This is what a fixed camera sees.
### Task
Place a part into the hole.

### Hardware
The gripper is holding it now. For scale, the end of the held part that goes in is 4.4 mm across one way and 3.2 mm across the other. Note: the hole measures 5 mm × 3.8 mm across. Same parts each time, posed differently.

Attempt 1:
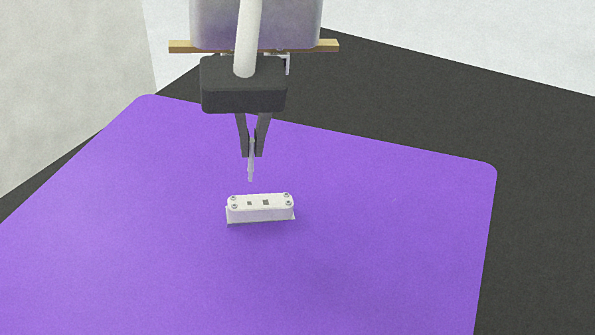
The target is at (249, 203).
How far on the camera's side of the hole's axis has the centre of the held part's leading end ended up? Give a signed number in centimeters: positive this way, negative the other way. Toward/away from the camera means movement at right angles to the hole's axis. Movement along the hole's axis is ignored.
0.00
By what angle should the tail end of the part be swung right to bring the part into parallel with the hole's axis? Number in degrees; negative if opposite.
0
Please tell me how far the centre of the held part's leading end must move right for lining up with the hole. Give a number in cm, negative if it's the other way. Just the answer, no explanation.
0.00

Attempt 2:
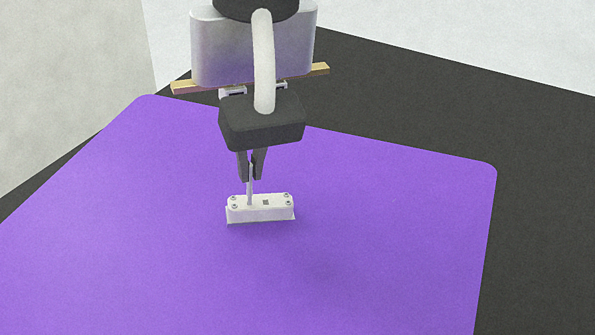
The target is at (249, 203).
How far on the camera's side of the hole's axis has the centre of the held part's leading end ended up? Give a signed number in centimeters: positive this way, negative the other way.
+0.13
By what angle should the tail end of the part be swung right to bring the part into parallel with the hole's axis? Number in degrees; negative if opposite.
+1
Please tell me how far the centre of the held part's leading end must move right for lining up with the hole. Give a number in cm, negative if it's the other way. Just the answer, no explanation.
0.00

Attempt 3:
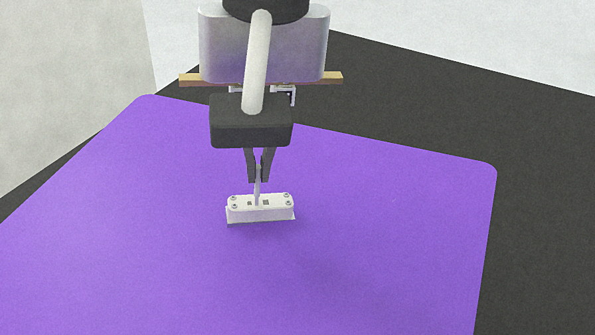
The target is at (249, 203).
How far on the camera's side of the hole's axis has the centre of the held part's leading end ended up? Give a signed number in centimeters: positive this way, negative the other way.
+0.12
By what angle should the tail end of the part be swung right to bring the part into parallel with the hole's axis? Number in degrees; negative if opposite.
0
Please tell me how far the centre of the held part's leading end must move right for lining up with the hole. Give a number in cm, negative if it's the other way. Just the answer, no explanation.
-0.64

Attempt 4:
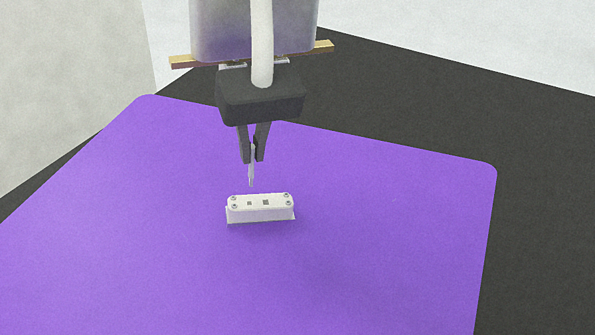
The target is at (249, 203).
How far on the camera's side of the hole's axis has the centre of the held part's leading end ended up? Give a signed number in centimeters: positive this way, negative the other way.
-0.08
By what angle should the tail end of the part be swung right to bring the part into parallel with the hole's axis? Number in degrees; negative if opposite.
+1
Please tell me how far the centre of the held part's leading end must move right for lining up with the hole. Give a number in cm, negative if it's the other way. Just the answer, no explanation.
-0.08
